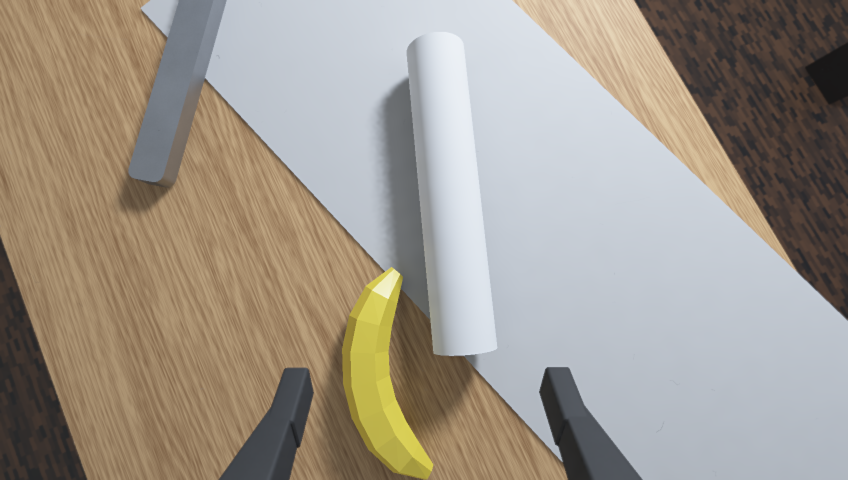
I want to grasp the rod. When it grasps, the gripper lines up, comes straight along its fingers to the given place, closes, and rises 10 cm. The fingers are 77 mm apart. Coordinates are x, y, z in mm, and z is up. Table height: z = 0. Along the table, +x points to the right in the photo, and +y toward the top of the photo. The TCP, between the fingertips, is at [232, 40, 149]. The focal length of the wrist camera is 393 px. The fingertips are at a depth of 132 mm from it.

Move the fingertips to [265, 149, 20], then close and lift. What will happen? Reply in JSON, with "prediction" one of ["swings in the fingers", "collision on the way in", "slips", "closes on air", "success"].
{"prediction": "success"}

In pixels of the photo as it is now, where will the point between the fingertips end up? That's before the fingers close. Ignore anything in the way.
[467, 177]

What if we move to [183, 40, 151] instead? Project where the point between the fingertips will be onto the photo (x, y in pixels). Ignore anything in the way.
[277, 382]

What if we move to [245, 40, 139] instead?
[461, 374]

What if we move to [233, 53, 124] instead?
[426, 332]

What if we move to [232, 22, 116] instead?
[425, 408]
